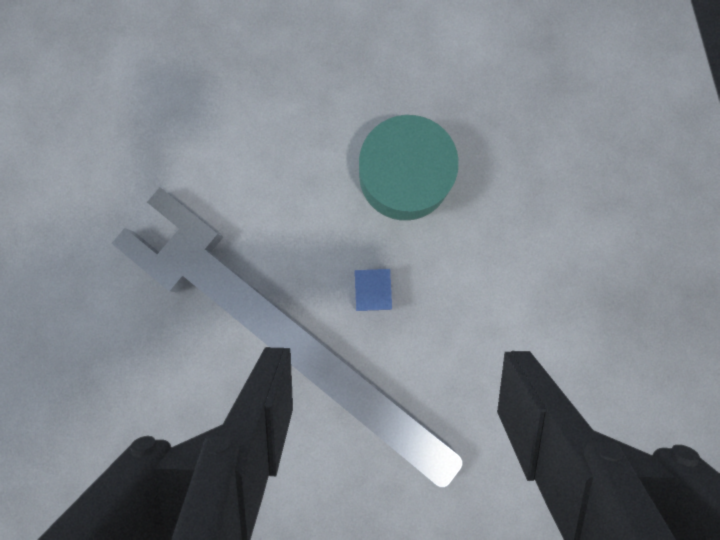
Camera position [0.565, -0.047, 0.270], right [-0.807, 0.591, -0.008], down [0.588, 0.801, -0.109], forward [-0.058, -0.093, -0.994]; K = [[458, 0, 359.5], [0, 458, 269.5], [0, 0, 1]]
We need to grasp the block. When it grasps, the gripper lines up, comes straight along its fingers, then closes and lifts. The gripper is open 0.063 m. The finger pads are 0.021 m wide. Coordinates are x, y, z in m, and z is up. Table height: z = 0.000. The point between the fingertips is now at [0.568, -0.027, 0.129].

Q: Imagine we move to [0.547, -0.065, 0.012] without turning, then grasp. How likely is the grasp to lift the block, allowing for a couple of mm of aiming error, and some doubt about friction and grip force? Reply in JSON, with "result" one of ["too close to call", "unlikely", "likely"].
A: {"result": "likely"}

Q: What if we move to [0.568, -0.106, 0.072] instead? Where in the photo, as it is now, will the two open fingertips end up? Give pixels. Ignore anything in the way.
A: [208, 215] and [350, 216]

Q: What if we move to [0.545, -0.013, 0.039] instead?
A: [373, 349] and [499, 351]

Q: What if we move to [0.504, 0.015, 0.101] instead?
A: [512, 357] and [686, 360]
